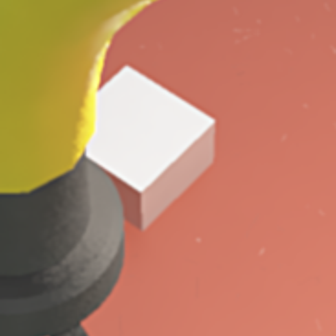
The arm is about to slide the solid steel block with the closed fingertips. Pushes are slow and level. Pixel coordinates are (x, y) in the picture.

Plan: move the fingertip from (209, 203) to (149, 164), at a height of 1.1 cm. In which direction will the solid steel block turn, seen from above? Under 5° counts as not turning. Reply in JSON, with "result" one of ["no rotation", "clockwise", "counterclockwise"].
{"result": "no rotation"}
